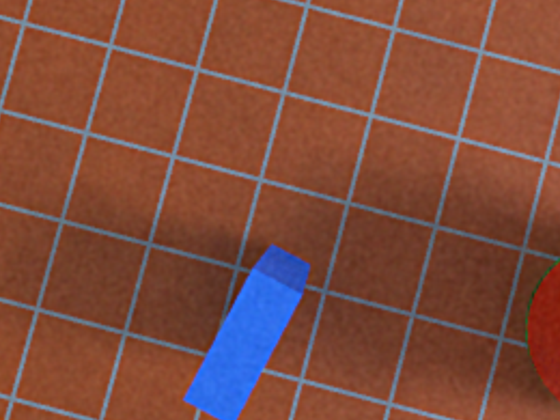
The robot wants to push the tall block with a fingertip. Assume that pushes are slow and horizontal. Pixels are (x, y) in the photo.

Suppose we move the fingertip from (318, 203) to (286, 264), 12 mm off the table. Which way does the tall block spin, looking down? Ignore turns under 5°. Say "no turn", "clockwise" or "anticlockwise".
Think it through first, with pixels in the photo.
In the photo, it goes mostly down.
The center of mass is at (254, 324). Projected to the push's height, it's at (262, 309).
The push's line passes through the center of mass.
Pushing down, through the center of mass, slides it with almost no turn.
Answer: no turn
